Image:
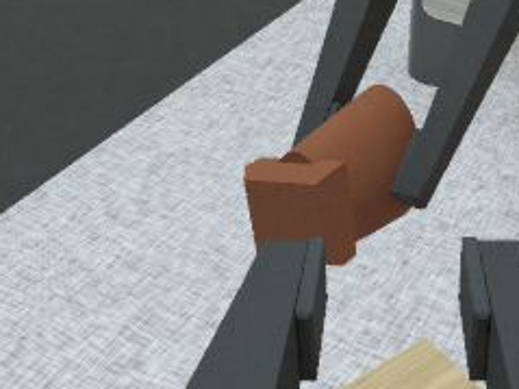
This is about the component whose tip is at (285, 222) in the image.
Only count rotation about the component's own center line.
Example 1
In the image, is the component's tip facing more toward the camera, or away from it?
toward

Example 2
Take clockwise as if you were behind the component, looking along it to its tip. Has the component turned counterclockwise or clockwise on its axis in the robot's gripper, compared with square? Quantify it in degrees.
15 deg clockwise

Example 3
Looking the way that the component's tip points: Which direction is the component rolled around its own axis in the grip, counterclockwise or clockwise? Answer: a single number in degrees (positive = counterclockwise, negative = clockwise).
-15
